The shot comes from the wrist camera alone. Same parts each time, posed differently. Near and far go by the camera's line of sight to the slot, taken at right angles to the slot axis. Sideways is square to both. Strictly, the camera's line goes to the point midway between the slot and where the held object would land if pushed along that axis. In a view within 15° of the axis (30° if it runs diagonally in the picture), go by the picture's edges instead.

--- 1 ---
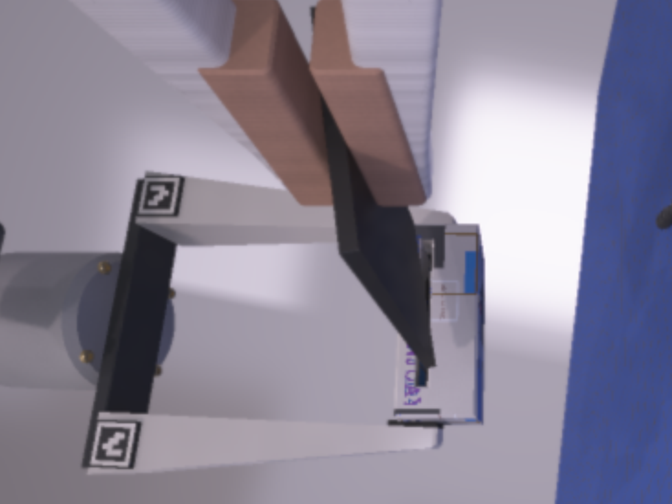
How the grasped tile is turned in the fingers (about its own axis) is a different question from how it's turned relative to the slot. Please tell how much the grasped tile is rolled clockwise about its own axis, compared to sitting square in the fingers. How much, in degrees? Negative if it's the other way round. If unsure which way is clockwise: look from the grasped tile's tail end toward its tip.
-11

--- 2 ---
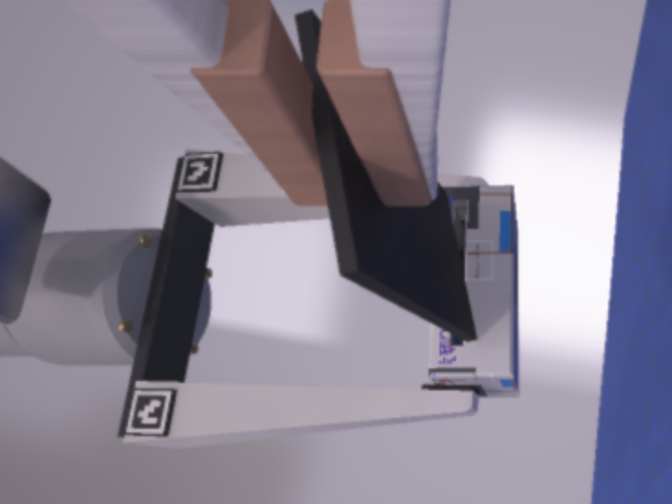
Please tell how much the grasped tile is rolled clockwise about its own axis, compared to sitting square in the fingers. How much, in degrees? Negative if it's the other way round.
-13
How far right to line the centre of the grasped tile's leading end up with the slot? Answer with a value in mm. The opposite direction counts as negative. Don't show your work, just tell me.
0.1

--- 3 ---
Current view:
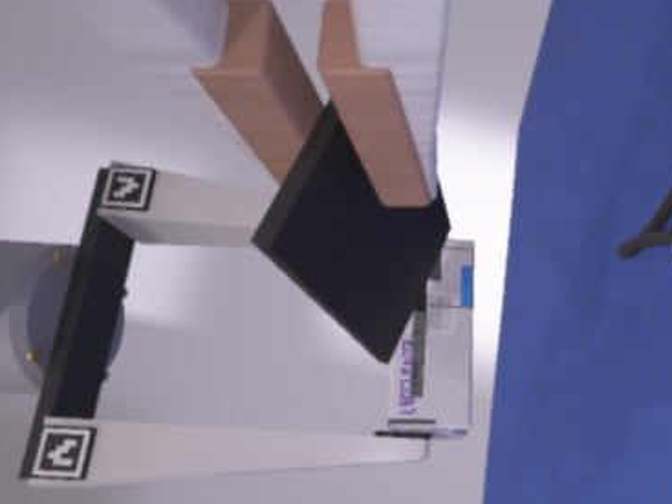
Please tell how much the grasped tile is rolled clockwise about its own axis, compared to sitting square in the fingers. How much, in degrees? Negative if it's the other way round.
22
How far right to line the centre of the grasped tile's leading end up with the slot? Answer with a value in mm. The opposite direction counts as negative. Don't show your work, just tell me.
1.7
